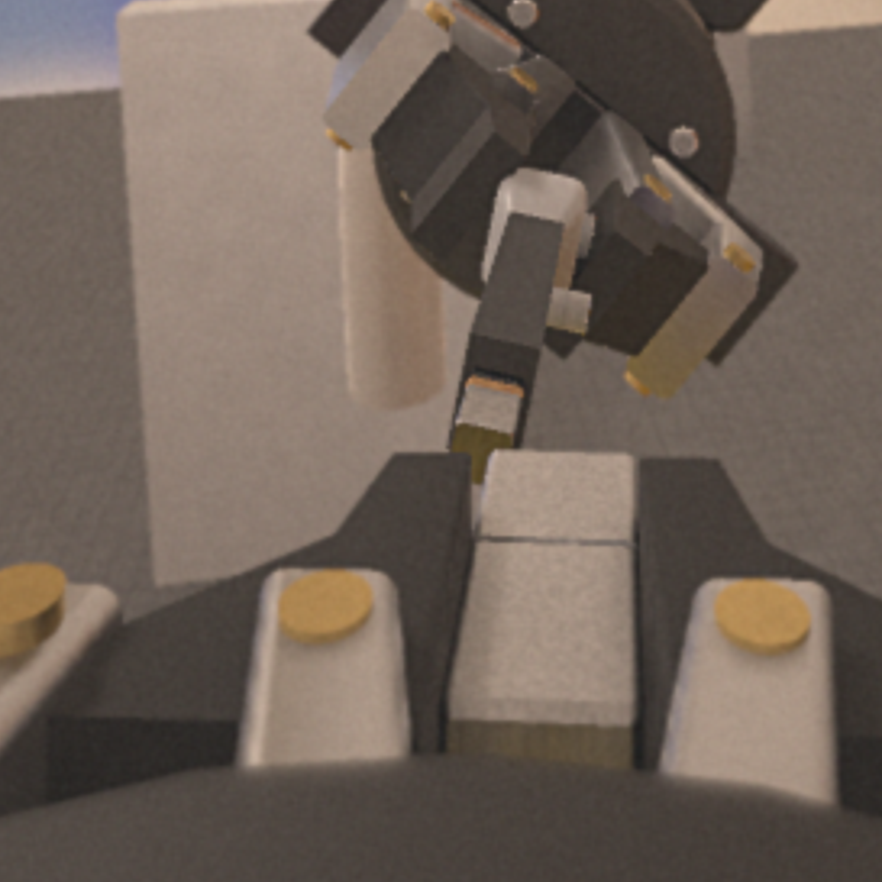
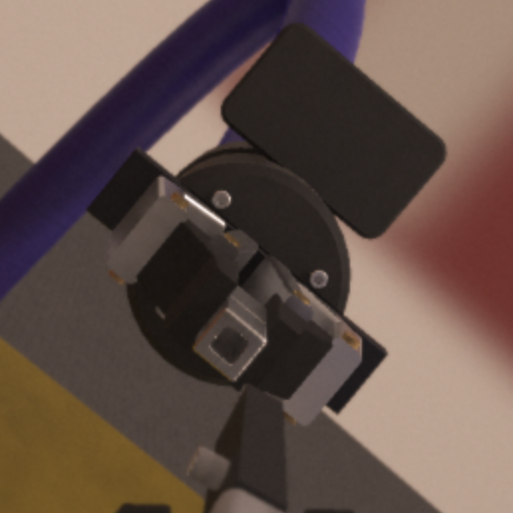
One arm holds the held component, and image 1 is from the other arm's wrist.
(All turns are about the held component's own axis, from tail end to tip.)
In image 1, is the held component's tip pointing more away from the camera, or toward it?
toward
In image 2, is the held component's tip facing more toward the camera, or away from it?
away
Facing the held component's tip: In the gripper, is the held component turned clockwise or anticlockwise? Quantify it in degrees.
anticlockwise, 27 deg
